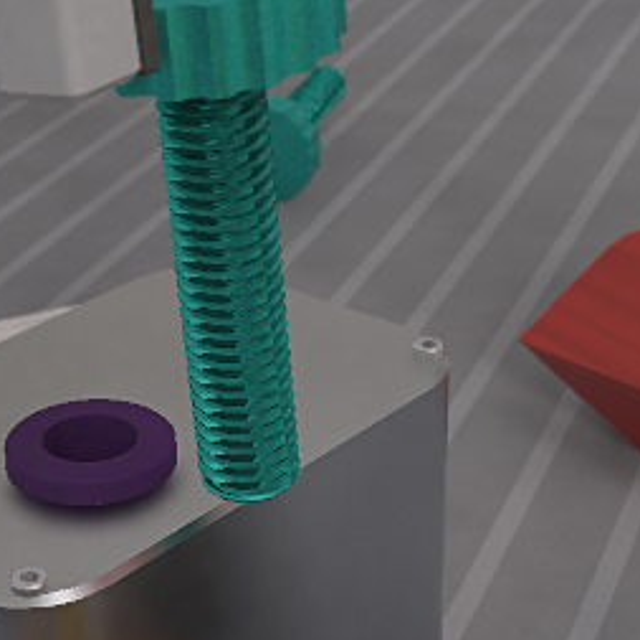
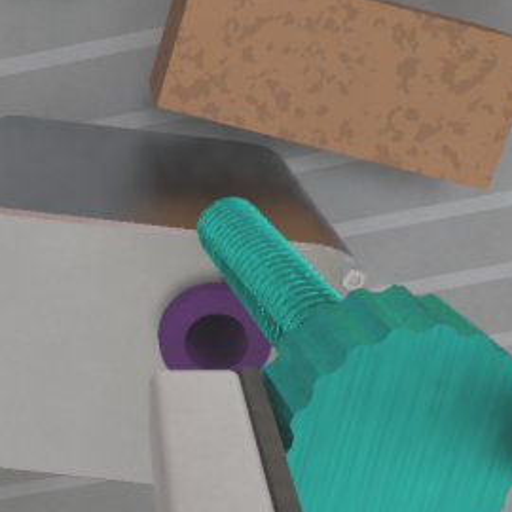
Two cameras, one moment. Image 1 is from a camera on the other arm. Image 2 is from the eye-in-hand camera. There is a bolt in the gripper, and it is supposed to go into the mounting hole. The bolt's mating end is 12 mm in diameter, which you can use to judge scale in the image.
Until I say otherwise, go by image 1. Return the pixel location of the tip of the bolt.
x=250, y=474
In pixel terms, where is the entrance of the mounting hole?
x=90, y=437
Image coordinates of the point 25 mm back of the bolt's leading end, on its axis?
x=231, y=290
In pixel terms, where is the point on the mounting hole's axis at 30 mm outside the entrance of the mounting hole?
x=76, y=213
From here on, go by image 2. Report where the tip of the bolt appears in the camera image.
x=228, y=226
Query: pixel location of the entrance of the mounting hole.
x=216, y=342
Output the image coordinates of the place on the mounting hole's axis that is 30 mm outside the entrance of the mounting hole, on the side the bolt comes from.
x=245, y=442
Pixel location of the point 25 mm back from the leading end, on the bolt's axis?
x=278, y=287
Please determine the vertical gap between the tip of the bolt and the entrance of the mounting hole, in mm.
2.9
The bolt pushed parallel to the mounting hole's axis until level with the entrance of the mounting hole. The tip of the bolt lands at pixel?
x=225, y=220
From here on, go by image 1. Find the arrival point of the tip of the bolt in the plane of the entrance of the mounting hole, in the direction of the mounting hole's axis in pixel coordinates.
x=250, y=495
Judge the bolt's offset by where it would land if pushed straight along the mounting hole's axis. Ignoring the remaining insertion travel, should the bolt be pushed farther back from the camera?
Yes.
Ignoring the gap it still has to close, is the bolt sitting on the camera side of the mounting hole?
Yes
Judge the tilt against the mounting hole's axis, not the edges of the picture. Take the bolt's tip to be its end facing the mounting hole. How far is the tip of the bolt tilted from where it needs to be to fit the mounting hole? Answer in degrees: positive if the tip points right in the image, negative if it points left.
+4°
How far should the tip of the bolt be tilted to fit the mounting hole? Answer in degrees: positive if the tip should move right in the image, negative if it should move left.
-4°
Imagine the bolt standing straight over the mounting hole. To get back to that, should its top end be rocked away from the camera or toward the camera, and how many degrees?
Away from the camera, 7 degrees.
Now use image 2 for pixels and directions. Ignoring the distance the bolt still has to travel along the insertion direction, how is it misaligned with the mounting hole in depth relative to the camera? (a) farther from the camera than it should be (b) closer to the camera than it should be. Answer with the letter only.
b
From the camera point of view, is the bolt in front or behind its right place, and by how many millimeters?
In front, 22.9 mm
